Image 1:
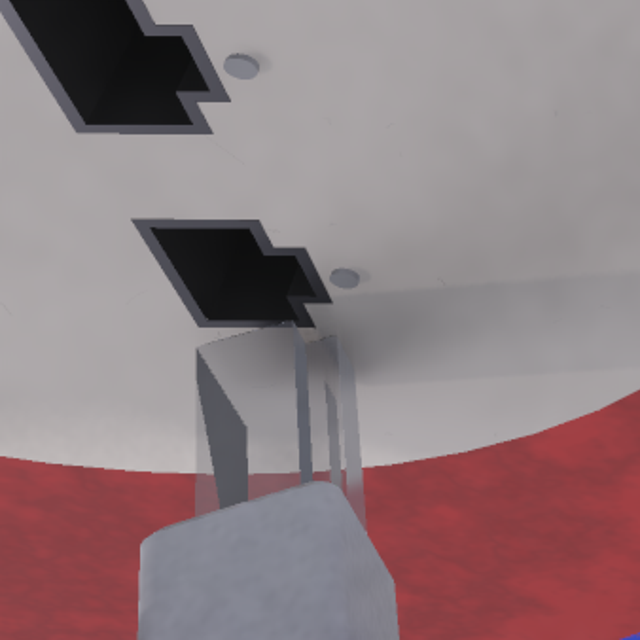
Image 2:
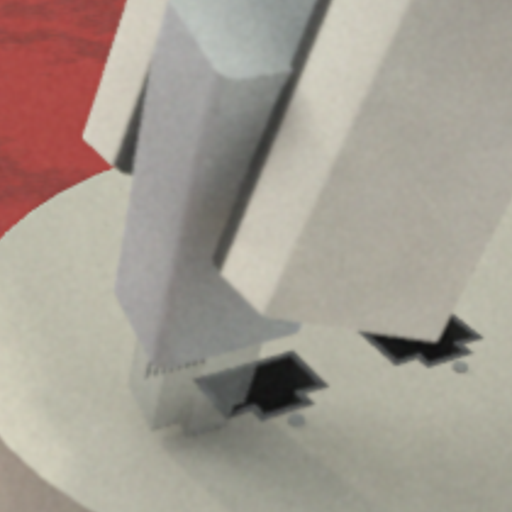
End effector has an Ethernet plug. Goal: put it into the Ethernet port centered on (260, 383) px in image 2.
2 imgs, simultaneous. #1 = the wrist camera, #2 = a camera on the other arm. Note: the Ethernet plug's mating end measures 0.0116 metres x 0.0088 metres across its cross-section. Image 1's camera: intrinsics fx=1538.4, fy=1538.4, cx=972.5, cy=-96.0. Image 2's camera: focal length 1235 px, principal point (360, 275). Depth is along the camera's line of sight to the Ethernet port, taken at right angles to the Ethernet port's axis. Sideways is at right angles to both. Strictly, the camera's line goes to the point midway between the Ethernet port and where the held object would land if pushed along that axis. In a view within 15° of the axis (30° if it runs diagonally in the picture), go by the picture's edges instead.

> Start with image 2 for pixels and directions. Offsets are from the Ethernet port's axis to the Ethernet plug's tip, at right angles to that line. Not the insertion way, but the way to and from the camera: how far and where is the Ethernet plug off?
5 mm too close to the camera

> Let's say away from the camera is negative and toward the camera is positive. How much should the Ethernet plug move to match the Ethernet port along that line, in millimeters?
-5 mm

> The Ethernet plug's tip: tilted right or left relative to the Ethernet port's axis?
left

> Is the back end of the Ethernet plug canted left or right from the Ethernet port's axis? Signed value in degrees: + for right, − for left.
9

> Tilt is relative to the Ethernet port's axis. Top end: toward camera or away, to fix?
away

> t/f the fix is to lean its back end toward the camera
false
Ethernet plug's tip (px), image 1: (269, 372)
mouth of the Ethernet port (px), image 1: (227, 275)
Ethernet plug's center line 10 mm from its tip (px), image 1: (273, 492)
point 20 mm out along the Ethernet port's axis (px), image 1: (114, 552)
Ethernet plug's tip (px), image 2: (186, 395)
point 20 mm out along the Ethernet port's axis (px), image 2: (265, 234)
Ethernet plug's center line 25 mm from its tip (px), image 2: (224, 246)
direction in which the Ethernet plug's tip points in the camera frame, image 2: [-0.25, 0.66, 0.71]
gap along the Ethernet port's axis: 2 mm
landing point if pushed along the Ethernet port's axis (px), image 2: (186, 409)
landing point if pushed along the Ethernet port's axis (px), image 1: (277, 349)

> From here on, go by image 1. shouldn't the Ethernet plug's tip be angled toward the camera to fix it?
yes

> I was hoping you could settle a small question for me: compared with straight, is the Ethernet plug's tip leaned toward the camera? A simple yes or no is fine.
No

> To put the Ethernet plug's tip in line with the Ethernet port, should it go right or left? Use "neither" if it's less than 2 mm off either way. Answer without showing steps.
left
